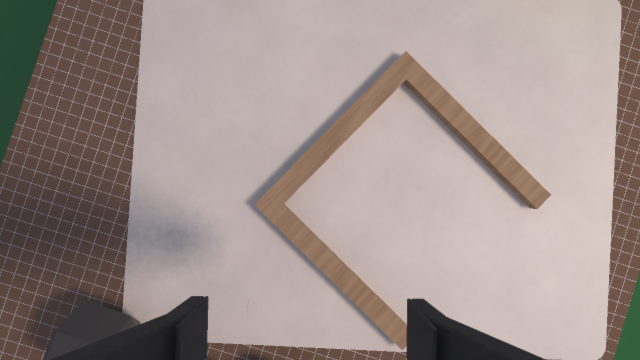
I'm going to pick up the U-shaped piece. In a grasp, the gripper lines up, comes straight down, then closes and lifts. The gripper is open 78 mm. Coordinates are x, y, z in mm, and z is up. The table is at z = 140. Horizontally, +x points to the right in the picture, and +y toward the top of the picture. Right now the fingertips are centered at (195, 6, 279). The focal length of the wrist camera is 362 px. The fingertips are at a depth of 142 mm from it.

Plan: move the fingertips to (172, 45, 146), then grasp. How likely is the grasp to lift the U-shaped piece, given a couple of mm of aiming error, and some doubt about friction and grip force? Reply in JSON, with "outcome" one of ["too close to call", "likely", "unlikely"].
{"outcome": "likely"}

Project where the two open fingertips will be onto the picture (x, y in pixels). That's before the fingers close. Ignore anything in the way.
(227, 206) and (329, 208)
